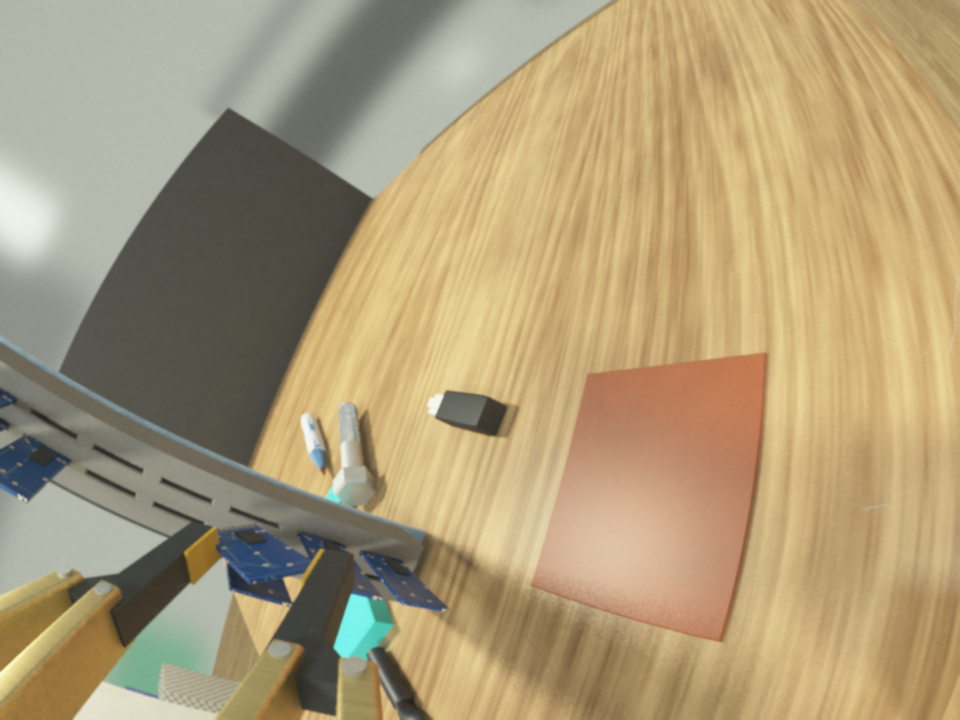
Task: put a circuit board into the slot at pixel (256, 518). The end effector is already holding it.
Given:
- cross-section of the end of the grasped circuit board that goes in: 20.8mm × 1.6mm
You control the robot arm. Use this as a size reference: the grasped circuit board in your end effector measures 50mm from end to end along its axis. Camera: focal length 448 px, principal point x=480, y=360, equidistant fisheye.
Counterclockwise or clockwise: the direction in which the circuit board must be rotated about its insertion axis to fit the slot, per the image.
clockwise

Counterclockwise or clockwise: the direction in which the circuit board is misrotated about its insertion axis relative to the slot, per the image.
counterclockwise

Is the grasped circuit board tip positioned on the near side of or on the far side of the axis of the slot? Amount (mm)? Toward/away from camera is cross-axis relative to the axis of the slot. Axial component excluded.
4 mm to the near side

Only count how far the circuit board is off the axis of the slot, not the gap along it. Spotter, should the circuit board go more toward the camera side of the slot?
No

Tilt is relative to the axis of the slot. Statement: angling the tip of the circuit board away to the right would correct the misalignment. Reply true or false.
true

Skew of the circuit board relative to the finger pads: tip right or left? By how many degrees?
47° left

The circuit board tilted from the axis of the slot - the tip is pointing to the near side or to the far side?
Far side

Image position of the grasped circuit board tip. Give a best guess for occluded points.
x=228, y=528

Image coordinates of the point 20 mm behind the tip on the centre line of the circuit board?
x=247, y=544

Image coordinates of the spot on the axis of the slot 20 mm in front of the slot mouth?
x=261, y=539

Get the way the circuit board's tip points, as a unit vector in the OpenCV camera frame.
[-0.75, 0.07, 0.65]

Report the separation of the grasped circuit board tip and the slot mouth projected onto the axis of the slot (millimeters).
14

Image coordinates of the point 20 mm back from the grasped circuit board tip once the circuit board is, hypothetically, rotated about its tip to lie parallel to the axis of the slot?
x=231, y=553

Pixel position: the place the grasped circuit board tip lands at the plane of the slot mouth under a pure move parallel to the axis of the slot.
x=227, y=514
